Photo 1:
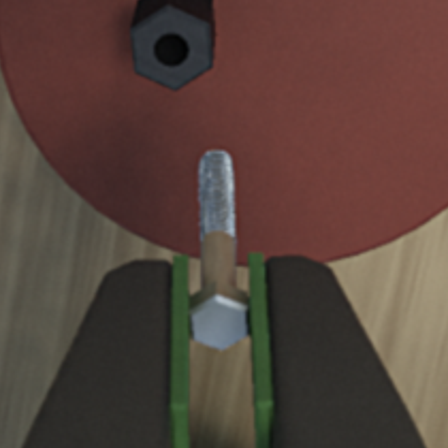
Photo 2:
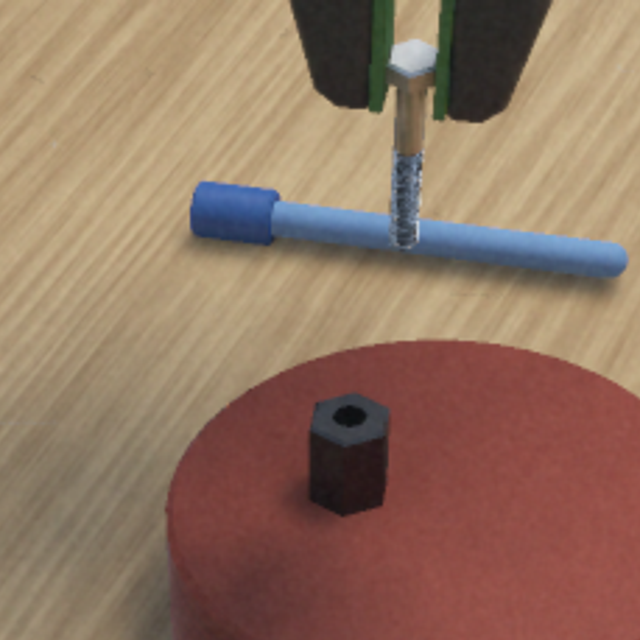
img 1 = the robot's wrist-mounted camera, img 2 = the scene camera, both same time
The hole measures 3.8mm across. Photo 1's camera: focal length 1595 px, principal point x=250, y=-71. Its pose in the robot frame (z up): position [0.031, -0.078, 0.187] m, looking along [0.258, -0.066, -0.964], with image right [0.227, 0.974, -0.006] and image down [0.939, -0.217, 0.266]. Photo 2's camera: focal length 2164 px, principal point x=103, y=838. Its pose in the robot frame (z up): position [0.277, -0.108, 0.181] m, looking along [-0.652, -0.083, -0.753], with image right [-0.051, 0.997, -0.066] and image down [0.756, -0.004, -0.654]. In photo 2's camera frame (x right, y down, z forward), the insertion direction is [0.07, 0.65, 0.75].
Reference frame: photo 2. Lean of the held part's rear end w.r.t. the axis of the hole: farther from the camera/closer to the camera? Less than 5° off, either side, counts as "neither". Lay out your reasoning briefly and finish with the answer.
If it were straight, the held part would be seen about 56° from end-on
It's seen about 46° from end-on
Its rear end leans 56 - 46 = 10° closer to the camera, so its tip points farther from the camera
Answer: closer
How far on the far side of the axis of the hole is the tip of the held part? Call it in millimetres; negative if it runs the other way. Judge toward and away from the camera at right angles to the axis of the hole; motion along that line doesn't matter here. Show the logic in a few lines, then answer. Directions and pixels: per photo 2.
Photo 2: tip at x=402, y=240, hole at x=350, y=416
Photo 1: tip at x=216, y=163, hole at x=171, y=49
Let g be the gap along the axis, d the offset away from photo 2's camera, and s the offset to the right in photo 2
s ≈ 4.9 mm
In photo 2 it looks 17.5 mm out along the axis: 0.79 g + 0.62 d - 0.01 s = 17.5
In photo 1 it looks 9.5 mm out along the axis: 0.34 g - 0.89 d - 0.31 s = 9.5
Solving: g = 24.6 mm, d = -3.0 mm
Answer: -3.0
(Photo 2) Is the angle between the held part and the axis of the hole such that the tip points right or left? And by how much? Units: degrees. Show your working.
Tip at x=402, y=240
20 mm back along its center line: x=412, y=78
If it were straight, that would be at x=411, y=56
The difference has a component of 1.7 px right
At about 10.77 px/mm, that's 1.7 / 10.77 = 0.2 mm
Its rear end leans asin(0.2 / 20) = 1° that way, so its tip points left
Answer: 1° left
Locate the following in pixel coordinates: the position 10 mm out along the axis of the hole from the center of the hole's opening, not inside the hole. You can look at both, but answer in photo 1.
x=165, y=84
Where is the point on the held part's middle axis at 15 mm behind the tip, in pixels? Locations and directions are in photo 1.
x=218, y=265
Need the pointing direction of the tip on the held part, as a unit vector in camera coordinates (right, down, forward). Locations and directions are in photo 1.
[-0.03, -0.42, 0.91]
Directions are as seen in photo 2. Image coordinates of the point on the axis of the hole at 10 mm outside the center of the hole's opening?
x=351, y=341
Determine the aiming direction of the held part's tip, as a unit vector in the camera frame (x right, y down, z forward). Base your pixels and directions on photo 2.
[0.07, 0.52, 0.85]
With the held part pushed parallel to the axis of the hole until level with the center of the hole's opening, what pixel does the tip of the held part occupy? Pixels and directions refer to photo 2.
x=394, y=433
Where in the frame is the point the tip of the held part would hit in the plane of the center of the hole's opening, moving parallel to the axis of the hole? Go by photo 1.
x=222, y=68
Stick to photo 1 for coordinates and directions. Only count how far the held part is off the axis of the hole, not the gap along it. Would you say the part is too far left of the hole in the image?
No
